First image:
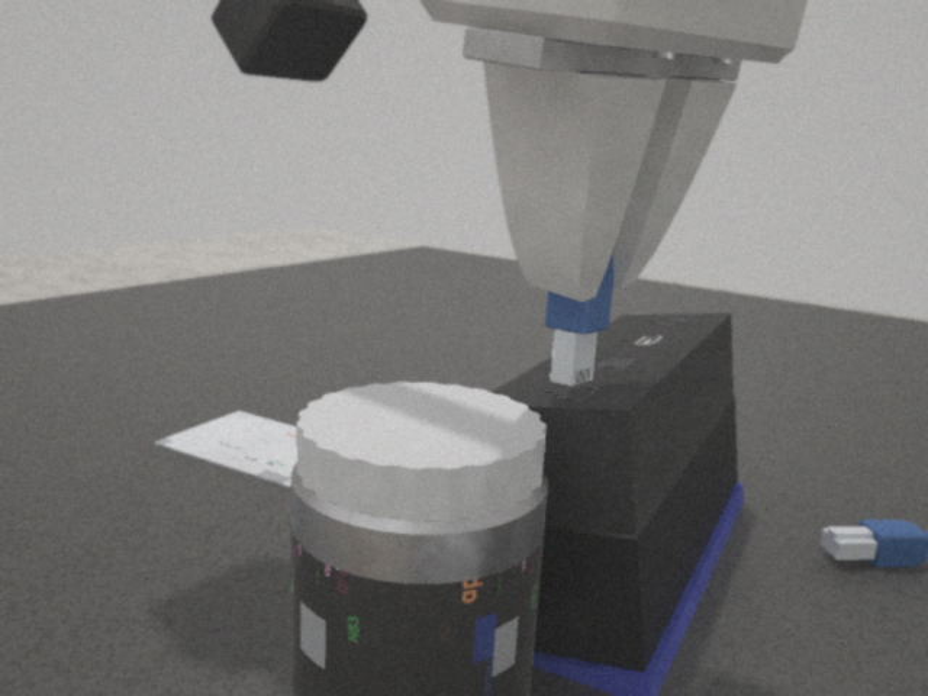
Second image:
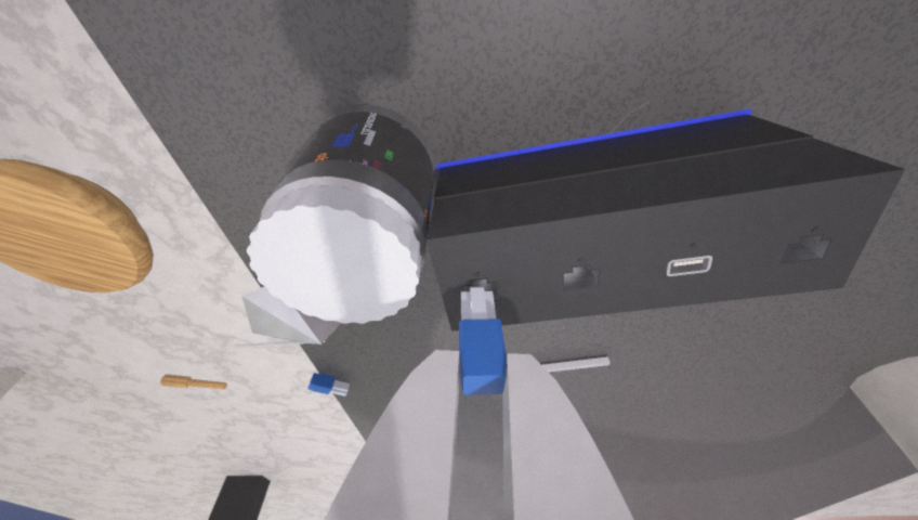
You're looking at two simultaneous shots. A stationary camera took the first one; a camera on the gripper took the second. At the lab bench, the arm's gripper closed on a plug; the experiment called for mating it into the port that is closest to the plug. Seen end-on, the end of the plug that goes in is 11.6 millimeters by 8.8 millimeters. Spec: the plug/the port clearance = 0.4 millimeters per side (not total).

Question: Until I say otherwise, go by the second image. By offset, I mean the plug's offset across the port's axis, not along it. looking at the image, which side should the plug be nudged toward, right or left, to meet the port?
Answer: right
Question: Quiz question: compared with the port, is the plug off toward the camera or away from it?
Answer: Toward it
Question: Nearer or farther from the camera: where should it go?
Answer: farther
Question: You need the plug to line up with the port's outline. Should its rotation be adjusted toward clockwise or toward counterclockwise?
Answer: It should be adjusted toward counterclockwise.
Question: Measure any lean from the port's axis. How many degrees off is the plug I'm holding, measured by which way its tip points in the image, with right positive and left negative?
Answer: -3°
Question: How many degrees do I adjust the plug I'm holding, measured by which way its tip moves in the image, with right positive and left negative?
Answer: 3°
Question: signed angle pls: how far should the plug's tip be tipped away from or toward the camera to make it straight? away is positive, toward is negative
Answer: +9°
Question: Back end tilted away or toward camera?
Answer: away
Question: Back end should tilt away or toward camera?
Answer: toward
